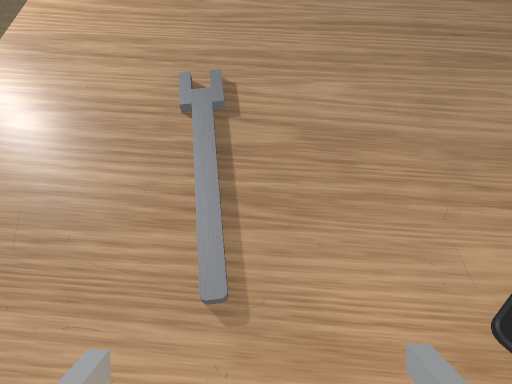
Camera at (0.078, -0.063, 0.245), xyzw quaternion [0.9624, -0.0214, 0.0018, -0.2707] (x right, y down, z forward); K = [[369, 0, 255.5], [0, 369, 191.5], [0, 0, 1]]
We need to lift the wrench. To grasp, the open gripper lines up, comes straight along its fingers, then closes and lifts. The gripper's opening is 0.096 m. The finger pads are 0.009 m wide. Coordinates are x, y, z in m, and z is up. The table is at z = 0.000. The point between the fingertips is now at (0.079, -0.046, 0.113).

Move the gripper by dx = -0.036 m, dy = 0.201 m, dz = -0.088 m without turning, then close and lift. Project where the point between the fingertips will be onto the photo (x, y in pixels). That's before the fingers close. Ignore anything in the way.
(203, 106)

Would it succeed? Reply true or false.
false

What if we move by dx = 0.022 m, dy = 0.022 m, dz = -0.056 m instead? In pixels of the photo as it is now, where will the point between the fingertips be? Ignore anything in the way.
(300, 322)

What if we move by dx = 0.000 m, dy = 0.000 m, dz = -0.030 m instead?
(258, 368)

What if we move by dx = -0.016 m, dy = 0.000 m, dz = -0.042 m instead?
(220, 373)

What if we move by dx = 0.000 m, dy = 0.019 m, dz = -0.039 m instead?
(256, 322)

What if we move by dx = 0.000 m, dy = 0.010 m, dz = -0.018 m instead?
(257, 335)
